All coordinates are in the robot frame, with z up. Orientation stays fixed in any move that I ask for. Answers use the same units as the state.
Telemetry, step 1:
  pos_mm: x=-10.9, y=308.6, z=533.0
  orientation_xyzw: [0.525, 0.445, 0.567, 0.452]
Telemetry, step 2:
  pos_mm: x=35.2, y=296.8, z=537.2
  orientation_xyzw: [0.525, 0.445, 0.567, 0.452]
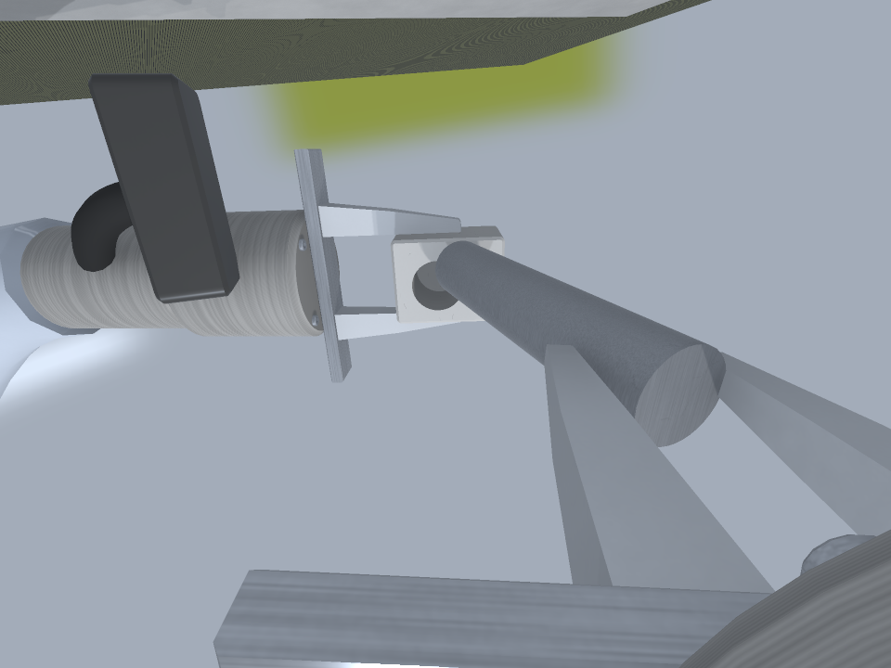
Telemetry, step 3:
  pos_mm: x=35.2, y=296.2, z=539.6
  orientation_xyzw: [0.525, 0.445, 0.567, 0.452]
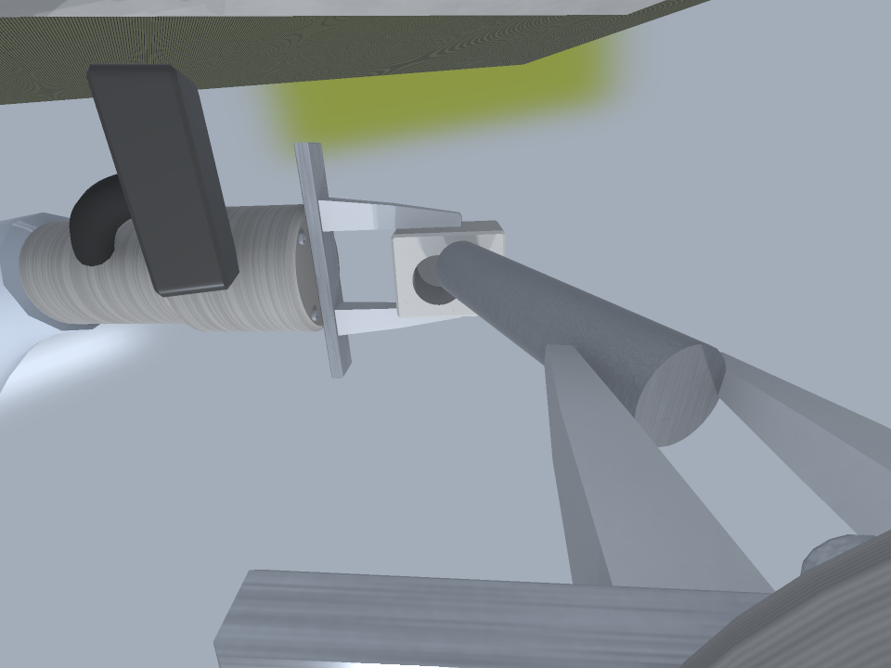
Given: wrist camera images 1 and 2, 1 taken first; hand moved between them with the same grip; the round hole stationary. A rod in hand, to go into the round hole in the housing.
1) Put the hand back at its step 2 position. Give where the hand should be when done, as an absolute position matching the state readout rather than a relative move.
x=35.2, y=296.8, z=537.2
